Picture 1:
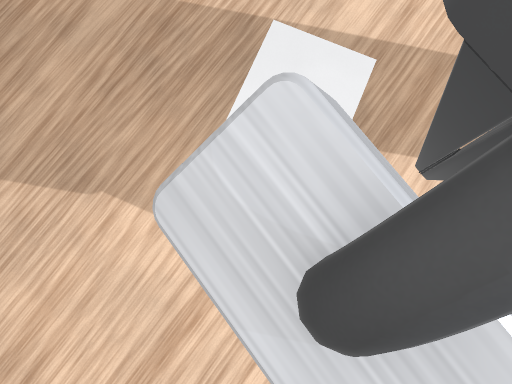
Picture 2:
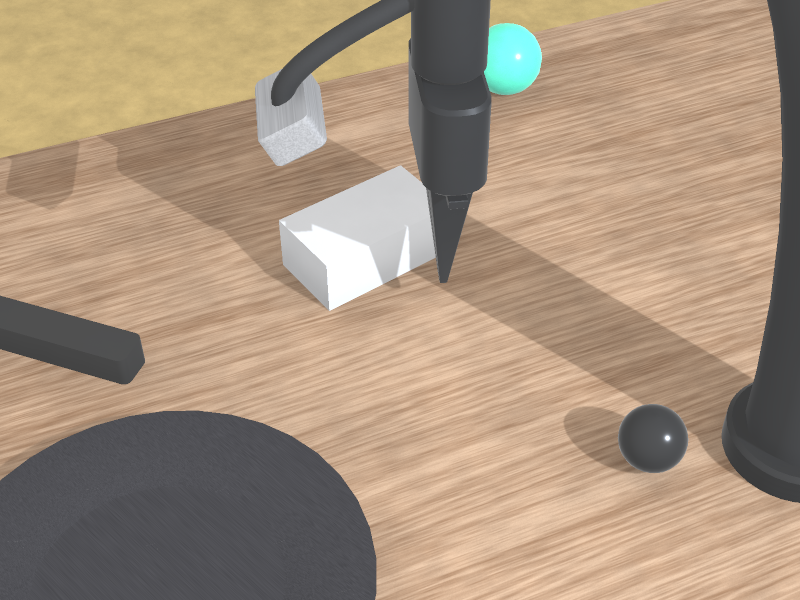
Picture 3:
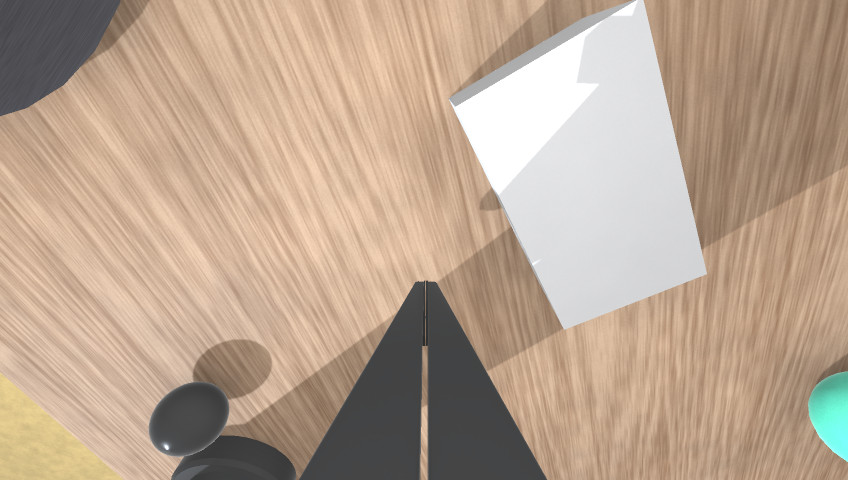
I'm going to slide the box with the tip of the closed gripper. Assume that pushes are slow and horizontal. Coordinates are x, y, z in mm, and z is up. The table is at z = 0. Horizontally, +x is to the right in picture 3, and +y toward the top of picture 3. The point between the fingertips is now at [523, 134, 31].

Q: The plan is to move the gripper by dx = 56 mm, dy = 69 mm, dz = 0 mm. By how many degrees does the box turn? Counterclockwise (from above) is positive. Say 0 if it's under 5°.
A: -34

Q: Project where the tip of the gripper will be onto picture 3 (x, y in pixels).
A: [572, 135]
